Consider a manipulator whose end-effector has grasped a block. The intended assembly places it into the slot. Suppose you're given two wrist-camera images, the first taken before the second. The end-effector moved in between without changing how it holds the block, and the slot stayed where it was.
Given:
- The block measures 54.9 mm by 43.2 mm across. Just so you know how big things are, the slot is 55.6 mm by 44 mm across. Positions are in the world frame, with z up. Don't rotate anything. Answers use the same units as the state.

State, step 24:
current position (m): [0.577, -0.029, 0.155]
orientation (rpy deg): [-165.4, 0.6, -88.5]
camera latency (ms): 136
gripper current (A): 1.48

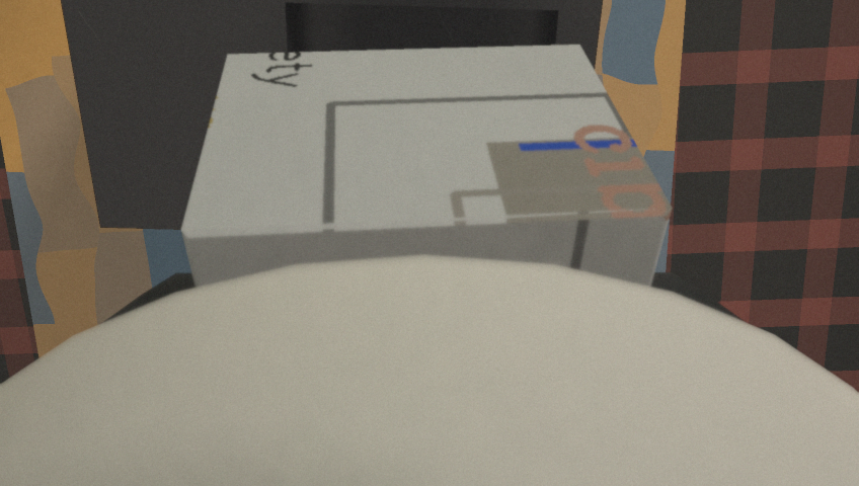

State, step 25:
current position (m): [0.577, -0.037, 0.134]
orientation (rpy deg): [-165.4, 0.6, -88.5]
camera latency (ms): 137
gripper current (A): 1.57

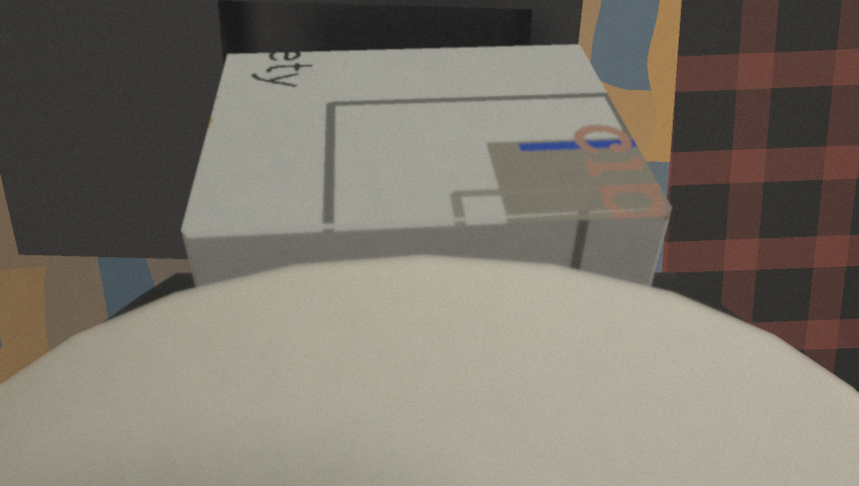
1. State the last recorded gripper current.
1.57 A

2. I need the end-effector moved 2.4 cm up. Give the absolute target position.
[0.577, -0.037, 0.158]
